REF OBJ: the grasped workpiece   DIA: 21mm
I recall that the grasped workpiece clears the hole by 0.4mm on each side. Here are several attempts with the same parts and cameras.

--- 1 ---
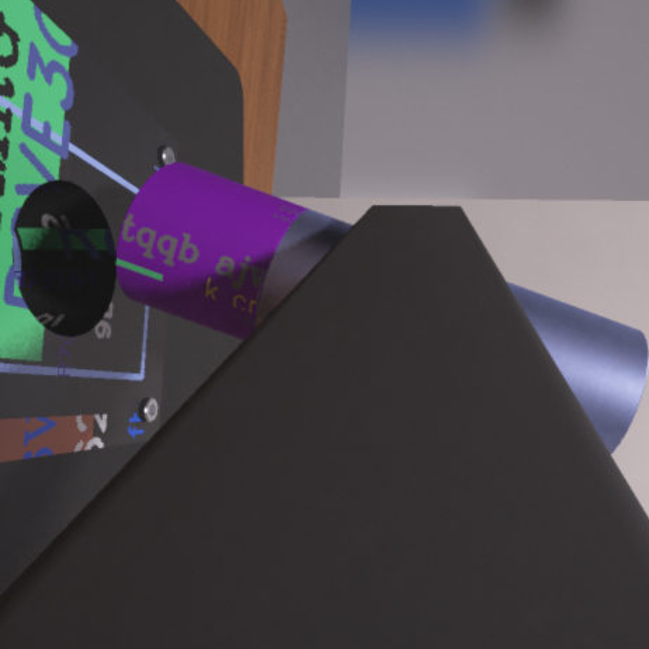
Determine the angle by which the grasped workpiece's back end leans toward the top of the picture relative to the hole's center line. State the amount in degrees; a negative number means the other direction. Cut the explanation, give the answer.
-19

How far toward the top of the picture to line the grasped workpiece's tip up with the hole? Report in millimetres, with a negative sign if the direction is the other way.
-3.9

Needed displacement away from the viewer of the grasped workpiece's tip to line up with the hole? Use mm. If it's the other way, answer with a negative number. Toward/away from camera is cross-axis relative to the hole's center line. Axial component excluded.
-2.1
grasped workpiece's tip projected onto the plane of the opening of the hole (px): (78, 232)

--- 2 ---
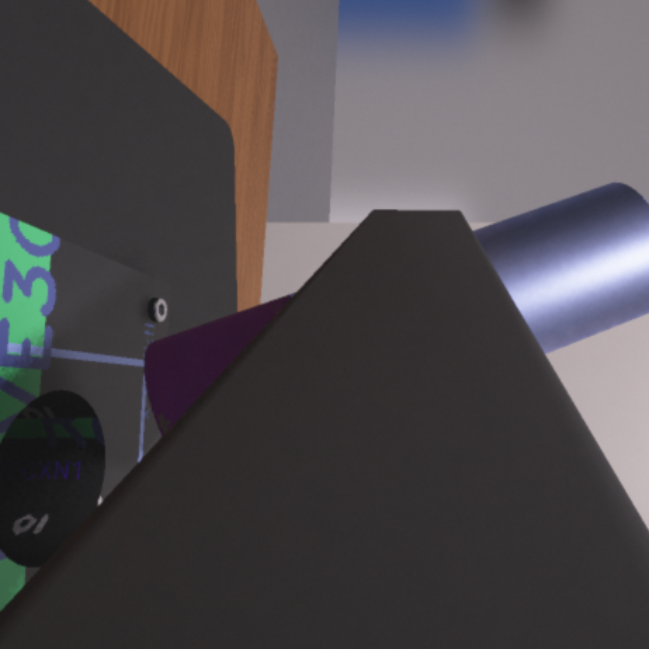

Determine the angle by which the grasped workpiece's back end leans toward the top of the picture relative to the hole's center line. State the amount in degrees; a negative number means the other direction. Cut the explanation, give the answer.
+21

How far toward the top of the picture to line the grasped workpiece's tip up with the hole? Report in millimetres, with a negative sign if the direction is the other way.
-7.7

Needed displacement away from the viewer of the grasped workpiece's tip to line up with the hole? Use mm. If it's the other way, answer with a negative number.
-2.2
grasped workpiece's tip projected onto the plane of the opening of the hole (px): (73, 415)

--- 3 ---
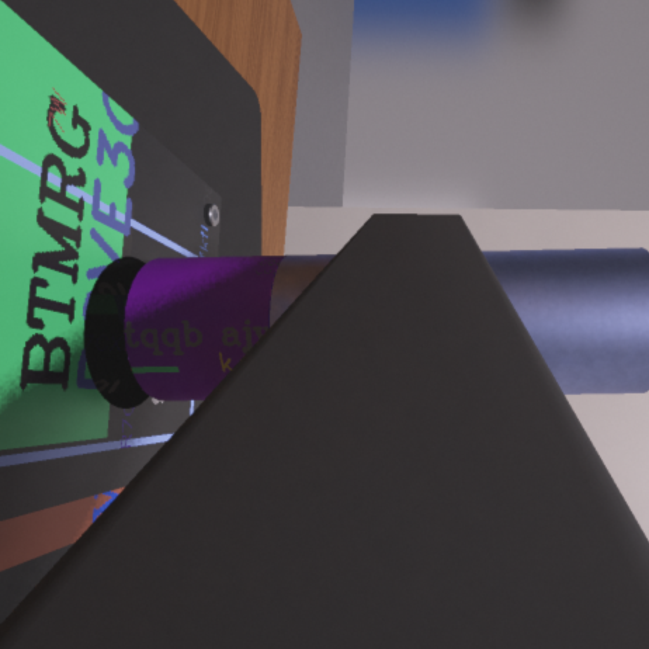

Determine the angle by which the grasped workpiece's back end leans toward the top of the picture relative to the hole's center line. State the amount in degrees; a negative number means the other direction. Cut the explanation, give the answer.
+2

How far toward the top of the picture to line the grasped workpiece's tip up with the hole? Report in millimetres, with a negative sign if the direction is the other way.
-0.5

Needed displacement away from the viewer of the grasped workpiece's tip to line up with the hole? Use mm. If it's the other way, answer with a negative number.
-1.9
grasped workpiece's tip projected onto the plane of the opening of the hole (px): (139, 329)

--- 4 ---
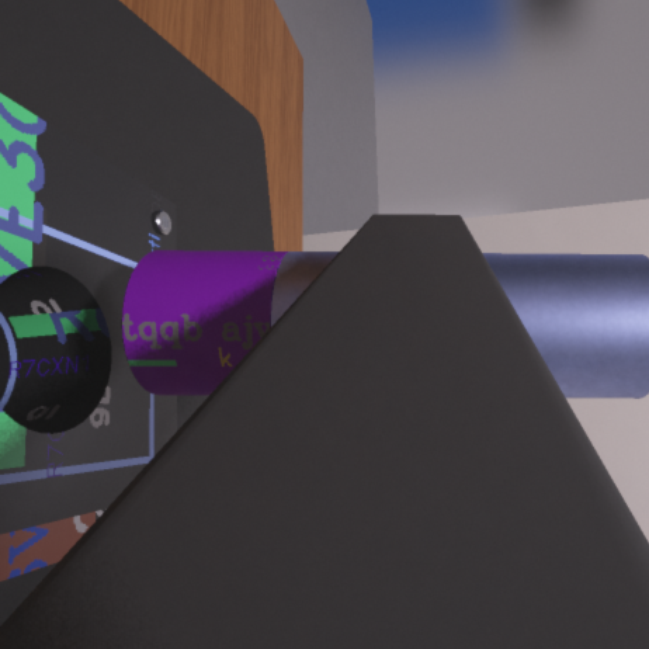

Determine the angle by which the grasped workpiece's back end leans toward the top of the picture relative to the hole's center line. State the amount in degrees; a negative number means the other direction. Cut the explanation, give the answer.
-6

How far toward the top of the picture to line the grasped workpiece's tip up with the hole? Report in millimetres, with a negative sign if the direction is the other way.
-2.3

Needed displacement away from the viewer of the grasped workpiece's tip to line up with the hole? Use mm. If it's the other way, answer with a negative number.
-9.3
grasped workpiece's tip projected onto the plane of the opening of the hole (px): (101, 328)

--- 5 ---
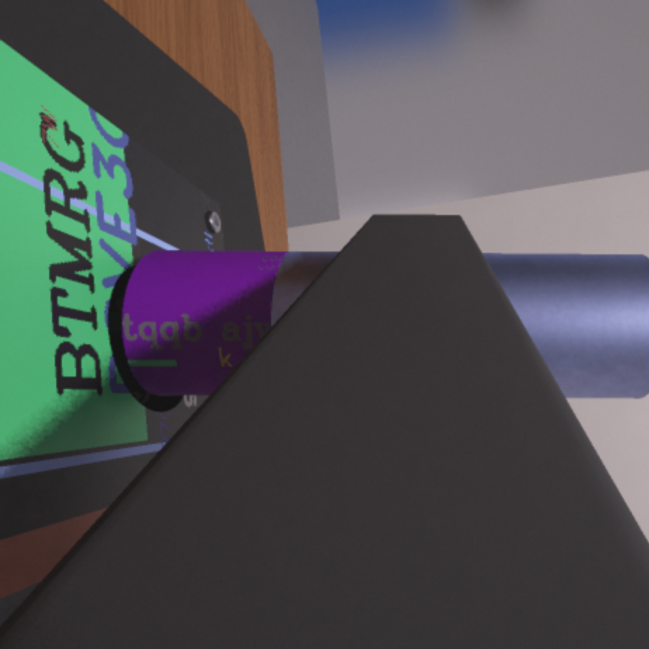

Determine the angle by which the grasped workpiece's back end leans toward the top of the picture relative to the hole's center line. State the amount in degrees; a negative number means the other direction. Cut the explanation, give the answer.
-9

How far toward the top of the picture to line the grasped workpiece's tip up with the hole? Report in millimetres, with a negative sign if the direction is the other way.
-2.2

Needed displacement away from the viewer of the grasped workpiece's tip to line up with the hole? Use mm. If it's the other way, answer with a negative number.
+0.8
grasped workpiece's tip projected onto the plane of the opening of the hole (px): (149, 324)

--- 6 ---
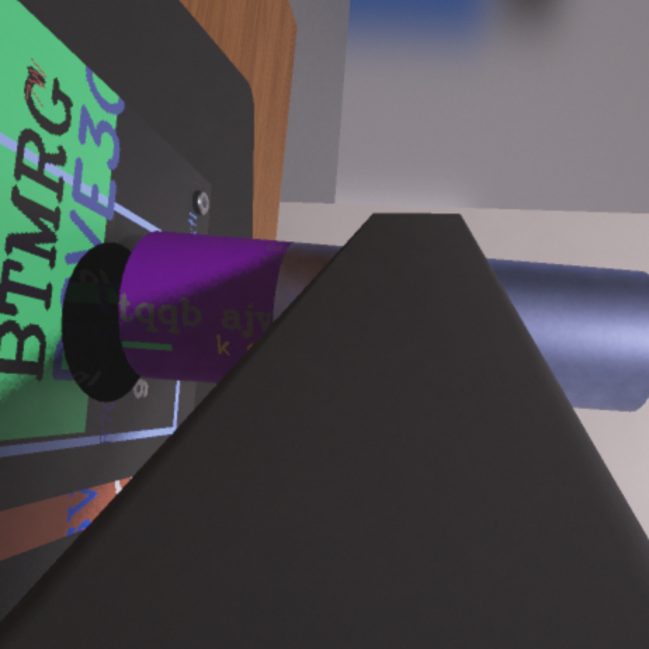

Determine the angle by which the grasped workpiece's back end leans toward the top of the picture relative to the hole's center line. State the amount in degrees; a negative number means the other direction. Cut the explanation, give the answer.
-3

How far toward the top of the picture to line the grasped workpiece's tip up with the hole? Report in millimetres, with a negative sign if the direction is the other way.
-2.6

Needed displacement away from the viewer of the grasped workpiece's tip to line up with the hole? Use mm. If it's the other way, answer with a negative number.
-3.0
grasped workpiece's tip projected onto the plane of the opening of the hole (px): (126, 303)

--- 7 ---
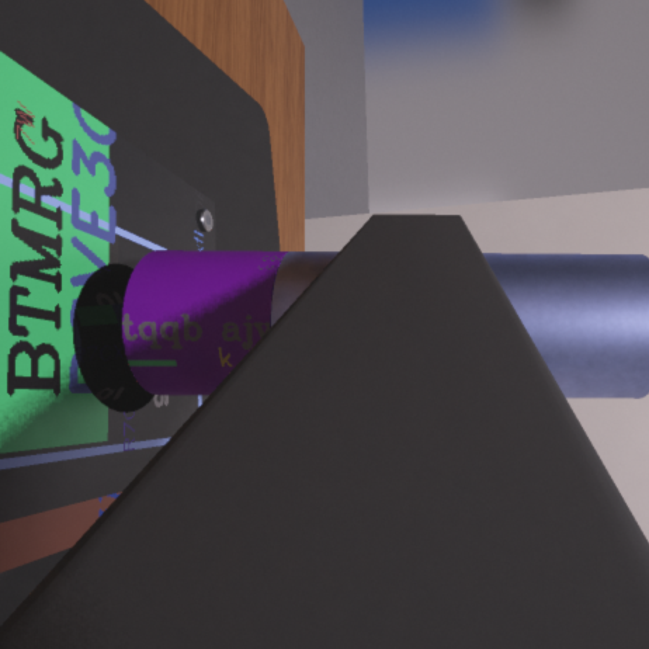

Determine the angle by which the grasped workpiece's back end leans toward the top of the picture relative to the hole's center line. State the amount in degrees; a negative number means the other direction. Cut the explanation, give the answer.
-5

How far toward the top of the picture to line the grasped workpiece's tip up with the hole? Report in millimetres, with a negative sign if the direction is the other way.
-1.8

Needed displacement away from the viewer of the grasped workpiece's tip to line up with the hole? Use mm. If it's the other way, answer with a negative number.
+0.2
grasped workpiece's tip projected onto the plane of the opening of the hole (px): (124, 325)

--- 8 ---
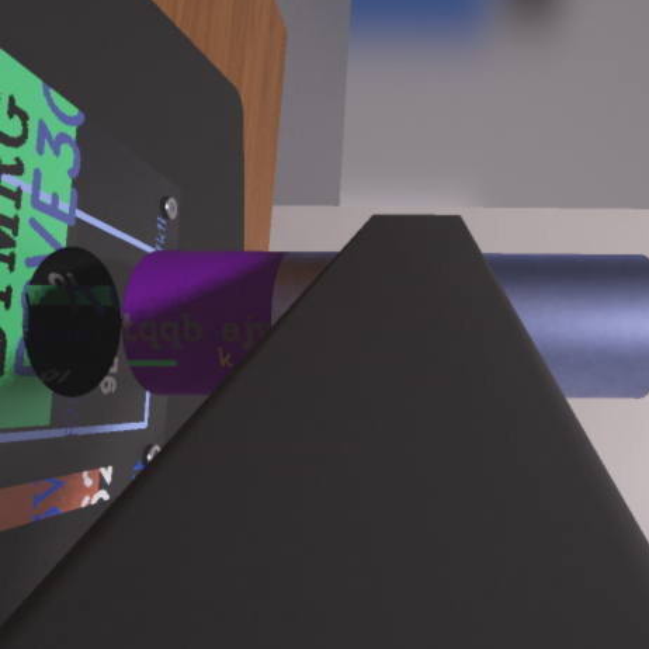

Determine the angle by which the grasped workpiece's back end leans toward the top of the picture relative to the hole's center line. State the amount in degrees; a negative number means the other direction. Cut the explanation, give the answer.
0

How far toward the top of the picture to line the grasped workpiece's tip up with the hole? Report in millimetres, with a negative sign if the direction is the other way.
0.0

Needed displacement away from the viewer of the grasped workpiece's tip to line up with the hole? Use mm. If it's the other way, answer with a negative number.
0.0
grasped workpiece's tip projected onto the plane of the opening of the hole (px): (78, 322)
